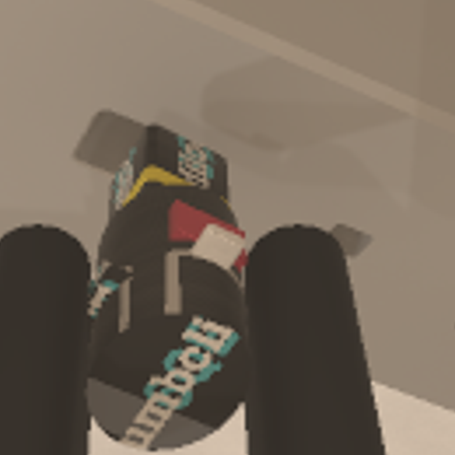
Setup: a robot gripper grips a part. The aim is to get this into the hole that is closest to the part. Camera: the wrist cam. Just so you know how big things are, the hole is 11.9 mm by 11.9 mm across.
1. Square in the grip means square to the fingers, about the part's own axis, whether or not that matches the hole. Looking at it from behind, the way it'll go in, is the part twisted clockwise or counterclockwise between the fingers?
clockwise

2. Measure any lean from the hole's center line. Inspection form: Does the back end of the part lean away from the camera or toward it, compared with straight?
The back end leans 20° toward the camera.

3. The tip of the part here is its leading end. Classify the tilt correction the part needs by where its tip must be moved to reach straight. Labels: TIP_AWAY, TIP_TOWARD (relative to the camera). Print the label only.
TIP_TOWARD

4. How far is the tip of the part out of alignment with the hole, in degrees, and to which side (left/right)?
6 degrees, left

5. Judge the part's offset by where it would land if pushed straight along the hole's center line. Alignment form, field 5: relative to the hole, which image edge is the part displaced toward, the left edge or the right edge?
Right edge

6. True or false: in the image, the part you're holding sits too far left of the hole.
False

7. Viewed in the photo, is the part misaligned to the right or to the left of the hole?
Right

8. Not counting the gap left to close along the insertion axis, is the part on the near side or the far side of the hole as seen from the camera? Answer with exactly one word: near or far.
near

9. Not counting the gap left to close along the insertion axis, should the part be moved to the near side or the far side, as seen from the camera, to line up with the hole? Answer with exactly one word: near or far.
far

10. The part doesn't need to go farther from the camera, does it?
Yes, it does.
